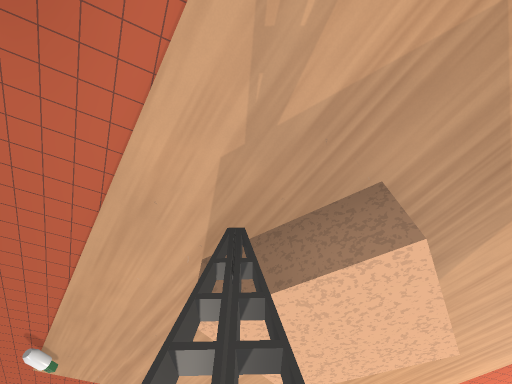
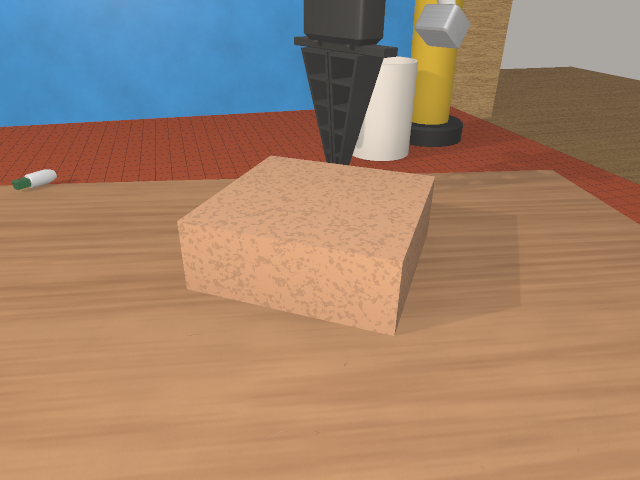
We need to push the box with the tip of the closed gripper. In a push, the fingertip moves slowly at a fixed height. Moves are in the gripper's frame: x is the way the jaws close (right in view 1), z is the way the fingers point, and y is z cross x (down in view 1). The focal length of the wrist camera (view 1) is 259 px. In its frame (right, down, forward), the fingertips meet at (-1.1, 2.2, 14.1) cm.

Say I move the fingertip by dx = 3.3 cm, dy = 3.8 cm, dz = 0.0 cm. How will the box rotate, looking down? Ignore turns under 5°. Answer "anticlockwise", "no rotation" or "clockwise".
no rotation

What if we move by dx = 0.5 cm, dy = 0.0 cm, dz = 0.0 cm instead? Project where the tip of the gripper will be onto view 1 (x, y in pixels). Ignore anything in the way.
(245, 232)
